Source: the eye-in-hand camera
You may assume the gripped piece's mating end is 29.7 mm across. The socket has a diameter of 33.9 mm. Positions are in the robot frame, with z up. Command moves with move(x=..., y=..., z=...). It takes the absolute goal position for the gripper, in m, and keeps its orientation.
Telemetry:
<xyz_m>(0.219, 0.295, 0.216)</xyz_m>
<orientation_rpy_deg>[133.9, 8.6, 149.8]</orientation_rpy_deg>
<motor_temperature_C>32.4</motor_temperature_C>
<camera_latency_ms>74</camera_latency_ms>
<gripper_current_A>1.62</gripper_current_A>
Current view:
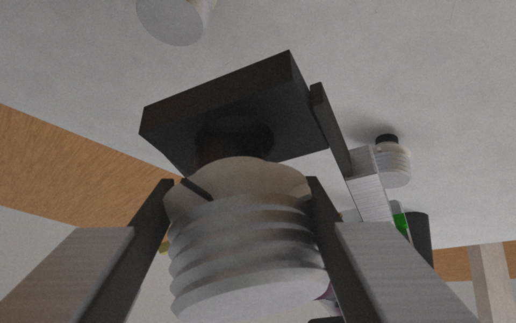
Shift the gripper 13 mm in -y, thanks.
move(x=0.219, y=0.282, z=0.216)
